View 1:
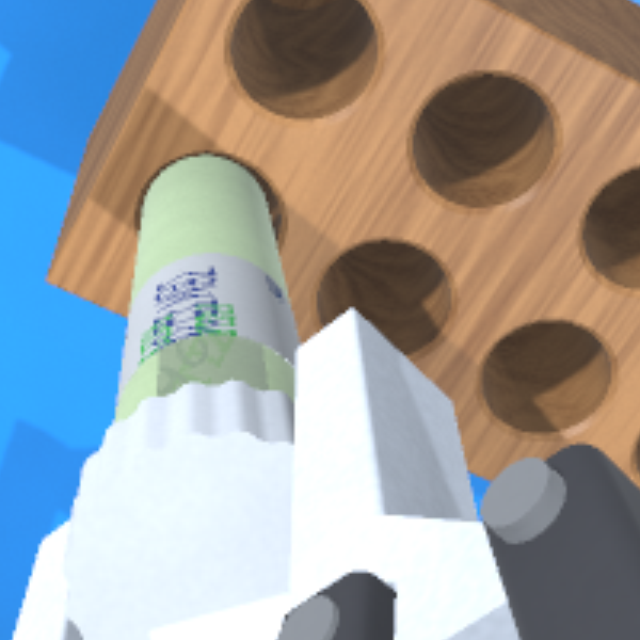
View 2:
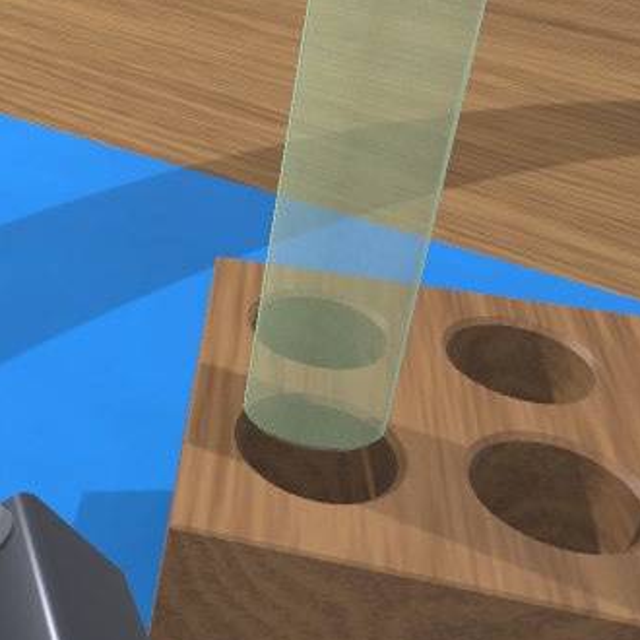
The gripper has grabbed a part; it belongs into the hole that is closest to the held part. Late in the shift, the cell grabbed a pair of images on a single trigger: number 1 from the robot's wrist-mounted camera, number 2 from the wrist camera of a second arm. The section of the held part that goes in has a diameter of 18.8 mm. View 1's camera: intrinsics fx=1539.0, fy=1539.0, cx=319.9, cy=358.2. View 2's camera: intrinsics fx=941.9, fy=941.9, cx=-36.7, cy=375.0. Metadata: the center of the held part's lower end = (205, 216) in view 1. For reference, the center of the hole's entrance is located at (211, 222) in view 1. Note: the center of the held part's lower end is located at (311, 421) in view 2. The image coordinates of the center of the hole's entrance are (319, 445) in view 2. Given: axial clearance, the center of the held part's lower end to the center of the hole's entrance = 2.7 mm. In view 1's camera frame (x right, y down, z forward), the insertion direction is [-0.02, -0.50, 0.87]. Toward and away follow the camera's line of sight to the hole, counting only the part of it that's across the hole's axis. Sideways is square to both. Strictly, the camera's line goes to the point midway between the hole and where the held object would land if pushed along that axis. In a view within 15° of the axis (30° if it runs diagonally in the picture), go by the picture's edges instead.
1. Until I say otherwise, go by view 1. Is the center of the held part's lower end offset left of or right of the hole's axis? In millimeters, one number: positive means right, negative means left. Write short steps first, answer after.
Leading end at (205, 216), hole at (211, 222)
Gap along the axis ≈ 2.7 mm
Pushed straight in, it lands at (206, 209)
Its miss has a component of 6.2 px left
Scale that way ≈ 6.63 px/mm
Offset = 6.2 / 6.63 = 0.9 mm
Answer: -0.9

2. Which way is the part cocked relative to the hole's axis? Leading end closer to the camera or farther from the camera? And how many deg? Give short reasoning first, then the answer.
Leading end at (205, 216)
50 mm back along its center line: (210, 307)
If it were straight, that would be at (185, 389)
The difference has a component of 78.6 px closer to the camera
At about 7.23 px/mm, that's 78.6 / 7.23 = 10.9 mm
Its back end leans asin(10.9 / 50) = 13° that way, so its leading end points farther from the camera
Answer: farther, 13 degrees

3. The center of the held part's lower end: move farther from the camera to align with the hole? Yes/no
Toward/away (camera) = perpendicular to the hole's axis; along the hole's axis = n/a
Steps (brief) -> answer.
View 1: leading end at (205, 216), hole at (211, 222)
View 2: leading end at (311, 421), hole at (319, 445)
Let g be the gap along the axis, d the offset away from view 1's camera, and s the offset to the right in view 1
s ≈ -0.9 mm
In view 1 it looks -0.8 mm out along the axis: 0.42 g + 0.91 d = -0.8
In view 2 it looks 2.9 mm out along the axis: 0.78 g - 0.54 d + 0.32 s = 2.9
Solving: g = 2.6 mm, d = -2.1 mm
Answer: yes
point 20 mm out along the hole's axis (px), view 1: (204, 282)
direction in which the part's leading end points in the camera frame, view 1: [-0.08, -0.30, 0.95]
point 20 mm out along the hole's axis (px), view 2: (355, 327)
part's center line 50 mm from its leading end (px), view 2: (385, 44)
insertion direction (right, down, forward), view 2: [0.00, 0.79, 0.61]
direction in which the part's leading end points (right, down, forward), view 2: [-0.02, 0.91, 0.42]
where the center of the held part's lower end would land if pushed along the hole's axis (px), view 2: (307, 435)
